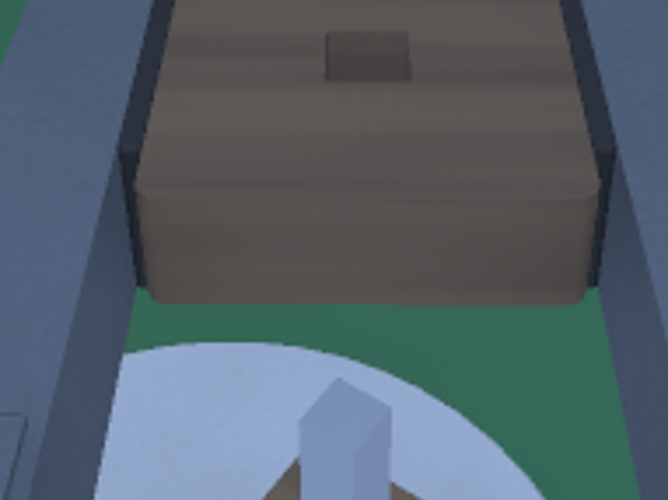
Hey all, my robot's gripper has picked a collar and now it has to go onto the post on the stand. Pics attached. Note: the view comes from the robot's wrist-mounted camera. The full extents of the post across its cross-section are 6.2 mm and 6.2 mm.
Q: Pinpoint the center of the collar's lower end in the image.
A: (366, 159)
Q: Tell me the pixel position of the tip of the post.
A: (345, 414)
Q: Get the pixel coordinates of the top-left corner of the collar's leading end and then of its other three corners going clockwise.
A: (195, 44), (538, 45), (588, 308), (145, 307)
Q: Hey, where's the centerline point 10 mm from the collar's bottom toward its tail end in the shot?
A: (367, 62)
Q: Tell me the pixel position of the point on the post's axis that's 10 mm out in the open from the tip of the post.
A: (343, 339)
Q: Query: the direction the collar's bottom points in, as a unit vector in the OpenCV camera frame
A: [0.00, 0.85, 0.53]
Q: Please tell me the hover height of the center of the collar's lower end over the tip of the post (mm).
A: 28.1 mm
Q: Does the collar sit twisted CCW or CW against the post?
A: It sits twisted 34° CCW.
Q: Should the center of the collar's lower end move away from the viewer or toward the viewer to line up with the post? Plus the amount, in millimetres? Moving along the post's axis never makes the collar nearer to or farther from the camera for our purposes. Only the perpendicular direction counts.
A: Toward, 3.0 mm
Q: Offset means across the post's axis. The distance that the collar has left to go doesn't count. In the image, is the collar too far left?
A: No
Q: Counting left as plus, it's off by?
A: -2.1 mm
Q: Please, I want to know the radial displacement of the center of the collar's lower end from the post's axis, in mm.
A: 3.6 mm
